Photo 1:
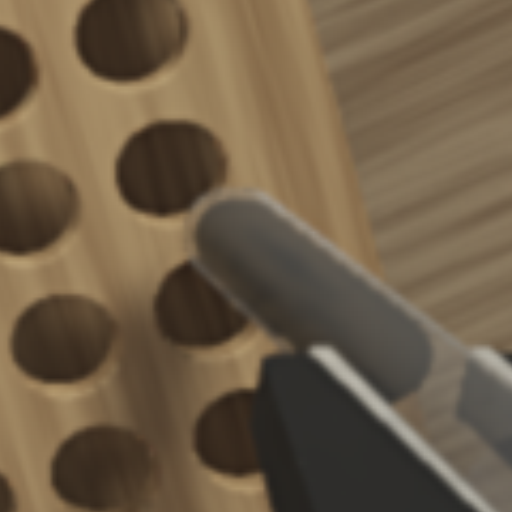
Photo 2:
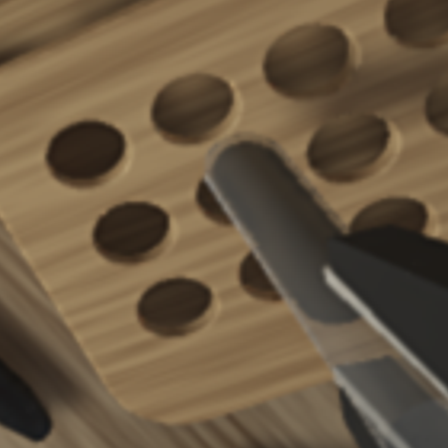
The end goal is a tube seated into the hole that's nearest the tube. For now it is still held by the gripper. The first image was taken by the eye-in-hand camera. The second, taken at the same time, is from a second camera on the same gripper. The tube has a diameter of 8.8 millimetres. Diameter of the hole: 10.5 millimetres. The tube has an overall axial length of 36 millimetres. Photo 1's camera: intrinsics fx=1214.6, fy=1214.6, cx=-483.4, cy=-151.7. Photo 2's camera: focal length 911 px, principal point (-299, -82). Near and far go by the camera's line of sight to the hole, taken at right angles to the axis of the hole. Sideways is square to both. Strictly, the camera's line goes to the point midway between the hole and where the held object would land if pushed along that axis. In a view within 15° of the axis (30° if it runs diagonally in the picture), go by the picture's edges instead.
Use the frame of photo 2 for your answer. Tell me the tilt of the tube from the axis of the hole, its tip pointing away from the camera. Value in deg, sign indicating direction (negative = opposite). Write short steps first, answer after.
If it were straight, the tube would be seen about 41° from end-on
It's seen about 41° from end-on
Its rear end leans 41 - 41 = 0°
So: 0
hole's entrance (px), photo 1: (172, 173)
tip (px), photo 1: (230, 230)
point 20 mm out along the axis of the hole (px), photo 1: (284, 268)
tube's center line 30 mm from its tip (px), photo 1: (467, 434)
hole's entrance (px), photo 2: (196, 110)
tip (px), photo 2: (241, 161)
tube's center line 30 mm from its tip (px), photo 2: (397, 373)
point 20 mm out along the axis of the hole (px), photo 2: (270, 213)
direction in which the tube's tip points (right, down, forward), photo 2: [0.11, -0.35, 0.93]
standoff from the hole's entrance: 11.2 mm
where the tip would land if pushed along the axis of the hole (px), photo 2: (202, 108)
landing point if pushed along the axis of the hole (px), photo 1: (172, 180)
